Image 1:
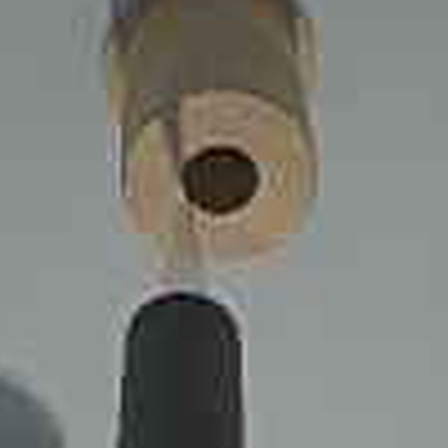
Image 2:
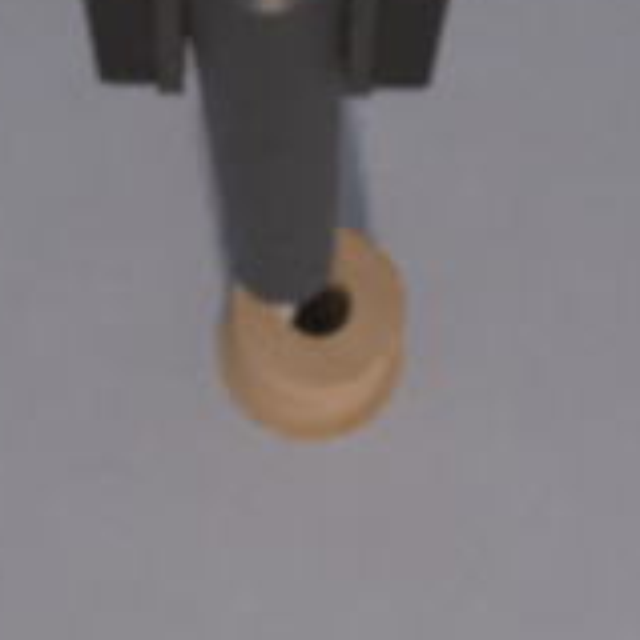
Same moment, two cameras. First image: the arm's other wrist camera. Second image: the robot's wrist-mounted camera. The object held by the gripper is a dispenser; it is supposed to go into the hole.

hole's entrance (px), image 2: (318, 304)
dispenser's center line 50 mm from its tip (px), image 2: (277, 174)
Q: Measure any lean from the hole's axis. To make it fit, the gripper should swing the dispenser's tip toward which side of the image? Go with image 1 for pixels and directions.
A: Left
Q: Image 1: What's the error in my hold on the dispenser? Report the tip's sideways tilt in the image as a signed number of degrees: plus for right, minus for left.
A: 1.8°
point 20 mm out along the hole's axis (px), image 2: (325, 261)
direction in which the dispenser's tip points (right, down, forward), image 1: [0.02, -0.61, 0.79]
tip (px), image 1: (185, 205)
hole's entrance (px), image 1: (220, 180)
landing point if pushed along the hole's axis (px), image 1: (184, 196)
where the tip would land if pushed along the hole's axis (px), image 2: (286, 320)
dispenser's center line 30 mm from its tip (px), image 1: (182, 372)
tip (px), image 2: (286, 316)
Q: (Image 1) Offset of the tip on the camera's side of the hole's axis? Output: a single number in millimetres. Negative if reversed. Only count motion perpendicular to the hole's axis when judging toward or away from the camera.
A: -1.5
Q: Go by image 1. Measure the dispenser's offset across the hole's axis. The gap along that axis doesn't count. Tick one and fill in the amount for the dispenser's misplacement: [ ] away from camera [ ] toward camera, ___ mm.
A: Away from camera, 1.5 mm
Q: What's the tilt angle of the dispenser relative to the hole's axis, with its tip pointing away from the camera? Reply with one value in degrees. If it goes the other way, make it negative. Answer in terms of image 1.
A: 1.3
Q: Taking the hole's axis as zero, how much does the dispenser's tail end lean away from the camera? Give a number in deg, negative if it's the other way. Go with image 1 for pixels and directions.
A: -1.3
